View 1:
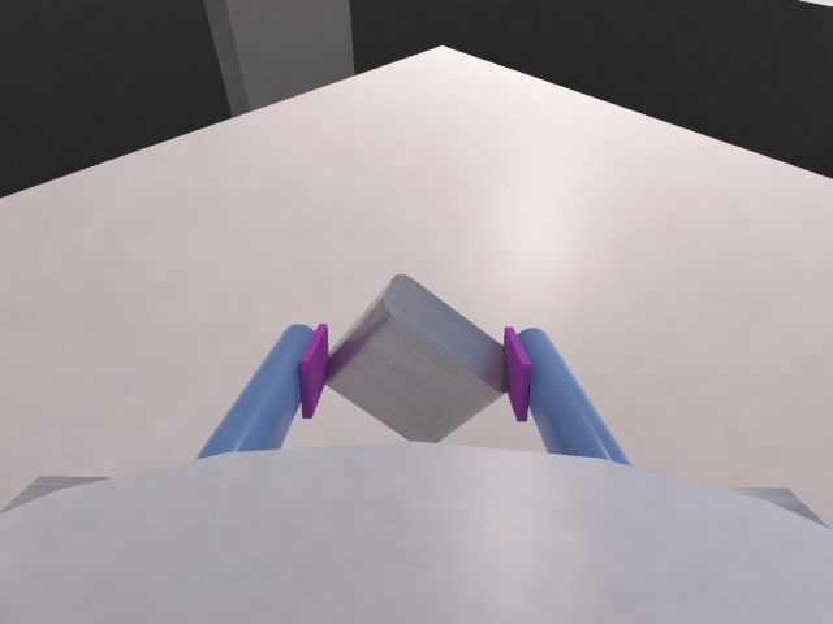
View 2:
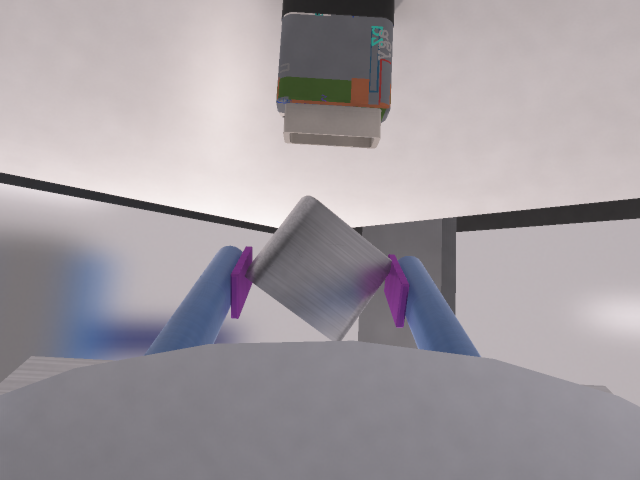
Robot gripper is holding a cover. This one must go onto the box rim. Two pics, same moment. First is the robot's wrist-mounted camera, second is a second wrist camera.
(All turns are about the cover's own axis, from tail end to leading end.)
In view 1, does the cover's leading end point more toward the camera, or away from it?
Away
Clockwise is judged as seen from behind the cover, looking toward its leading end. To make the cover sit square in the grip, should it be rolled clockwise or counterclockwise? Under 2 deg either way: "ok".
Counterclockwise
